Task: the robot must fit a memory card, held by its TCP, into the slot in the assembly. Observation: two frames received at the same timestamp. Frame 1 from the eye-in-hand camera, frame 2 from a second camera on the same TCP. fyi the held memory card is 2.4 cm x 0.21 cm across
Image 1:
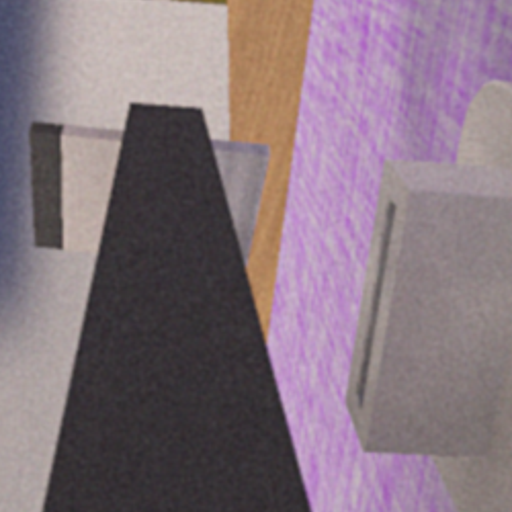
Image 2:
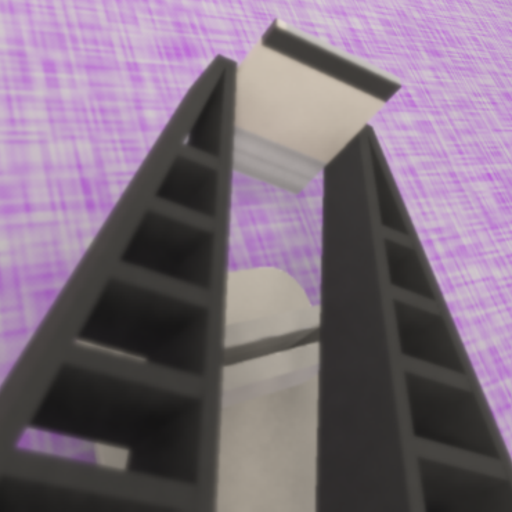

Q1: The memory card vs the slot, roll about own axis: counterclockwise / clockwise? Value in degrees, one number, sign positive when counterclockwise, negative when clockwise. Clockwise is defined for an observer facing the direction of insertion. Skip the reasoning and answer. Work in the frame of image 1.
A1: -26

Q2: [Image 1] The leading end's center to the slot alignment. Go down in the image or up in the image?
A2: Down

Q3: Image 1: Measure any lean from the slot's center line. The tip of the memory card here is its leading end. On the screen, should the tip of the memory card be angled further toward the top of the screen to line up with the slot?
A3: Yes

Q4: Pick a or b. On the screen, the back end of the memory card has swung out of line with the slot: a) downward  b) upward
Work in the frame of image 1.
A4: b

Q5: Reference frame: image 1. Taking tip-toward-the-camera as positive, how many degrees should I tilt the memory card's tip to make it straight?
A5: -3 degrees

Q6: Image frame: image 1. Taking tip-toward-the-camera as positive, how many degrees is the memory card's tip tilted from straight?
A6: 3 degrees

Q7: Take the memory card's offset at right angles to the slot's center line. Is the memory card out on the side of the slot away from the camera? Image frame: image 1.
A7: Yes
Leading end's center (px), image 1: x=257, y=209
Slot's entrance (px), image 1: x=374, y=305
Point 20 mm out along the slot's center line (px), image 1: x=195, y=294
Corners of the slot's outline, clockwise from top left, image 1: x=388, y=197, x=395, y=207, x=361, y=408, x=355, y=394
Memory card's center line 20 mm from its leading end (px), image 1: x=117, y=196
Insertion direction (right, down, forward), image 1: [0.99, 0.08, 0.07]
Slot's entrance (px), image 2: x=272, y=345
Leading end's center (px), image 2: x=240, y=169
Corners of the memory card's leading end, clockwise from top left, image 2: x=180, y=141, x=296, y=186, x=296, y=195, x=179, y=150
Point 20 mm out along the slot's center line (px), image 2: x=343, y=294
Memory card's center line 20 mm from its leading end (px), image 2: x=300, y=100
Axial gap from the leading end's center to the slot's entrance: 9.2 mm
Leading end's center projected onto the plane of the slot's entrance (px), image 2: x=214, y=194
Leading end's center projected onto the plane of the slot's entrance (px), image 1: x=321, y=214
